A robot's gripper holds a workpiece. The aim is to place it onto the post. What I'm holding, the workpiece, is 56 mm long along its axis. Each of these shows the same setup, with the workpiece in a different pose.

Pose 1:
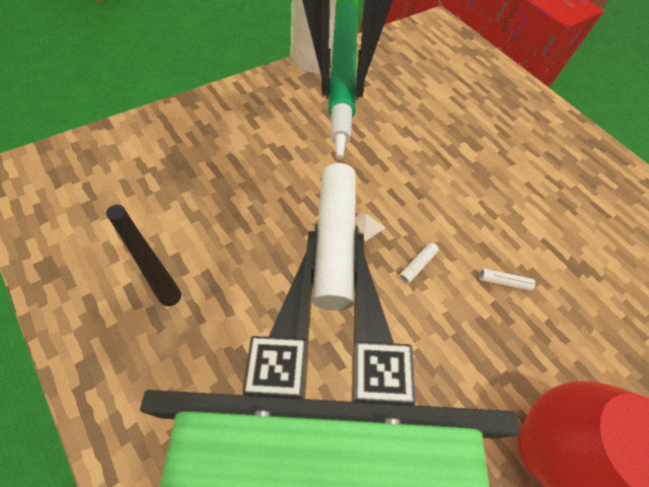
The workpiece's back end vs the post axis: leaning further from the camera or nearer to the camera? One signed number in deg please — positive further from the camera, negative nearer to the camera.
0.0

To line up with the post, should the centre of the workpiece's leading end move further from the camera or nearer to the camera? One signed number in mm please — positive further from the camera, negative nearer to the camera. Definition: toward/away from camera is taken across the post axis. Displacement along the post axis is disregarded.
0.0

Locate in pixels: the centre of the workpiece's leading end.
(338, 174)

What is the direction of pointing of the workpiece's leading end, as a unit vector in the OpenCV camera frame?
[0.05, -0.86, 0.51]

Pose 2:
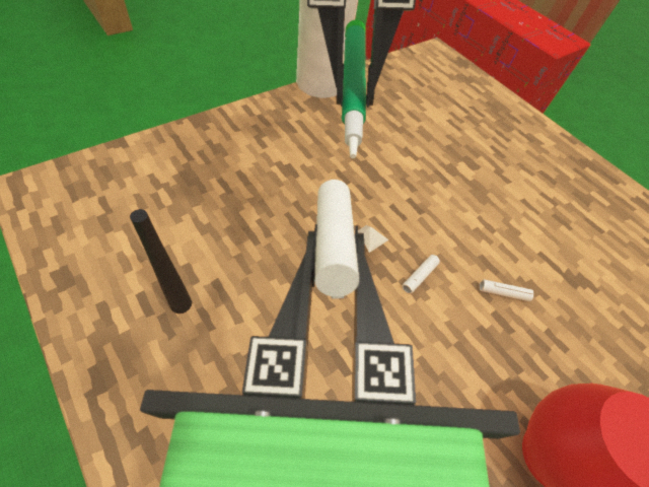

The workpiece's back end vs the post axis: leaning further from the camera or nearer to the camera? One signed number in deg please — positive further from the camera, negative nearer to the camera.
-18.9

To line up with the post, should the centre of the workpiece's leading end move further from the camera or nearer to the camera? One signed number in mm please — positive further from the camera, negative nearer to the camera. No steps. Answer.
1.7

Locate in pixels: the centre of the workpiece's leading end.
(333, 193)

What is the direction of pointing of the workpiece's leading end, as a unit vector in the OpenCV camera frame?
[0.00, -0.59, 0.81]
